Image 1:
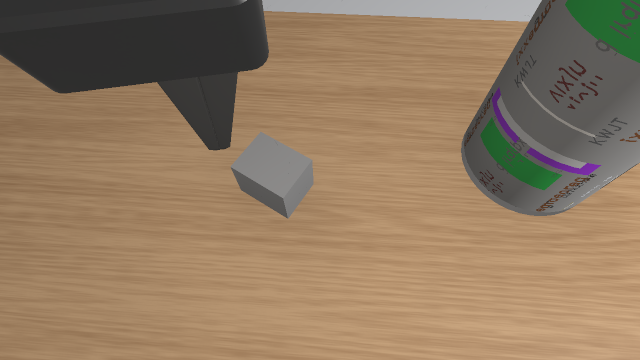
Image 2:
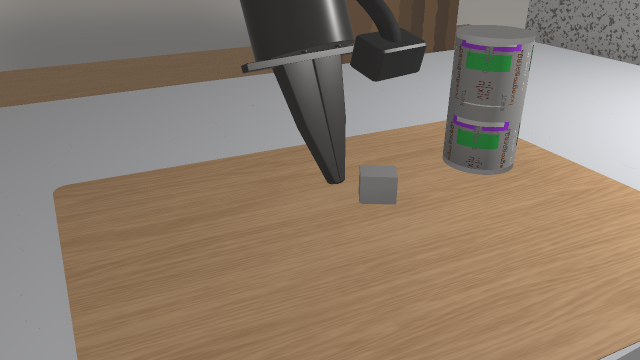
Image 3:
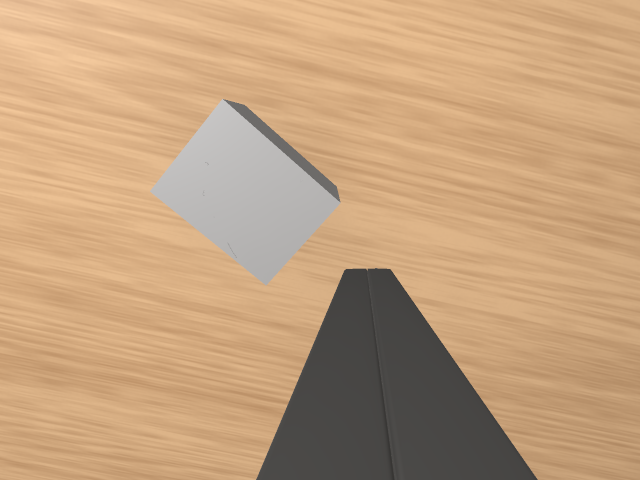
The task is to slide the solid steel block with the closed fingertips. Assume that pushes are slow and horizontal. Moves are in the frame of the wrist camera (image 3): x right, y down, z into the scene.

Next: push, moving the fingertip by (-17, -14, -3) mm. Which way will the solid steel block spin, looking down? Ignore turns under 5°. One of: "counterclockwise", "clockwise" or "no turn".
no turn
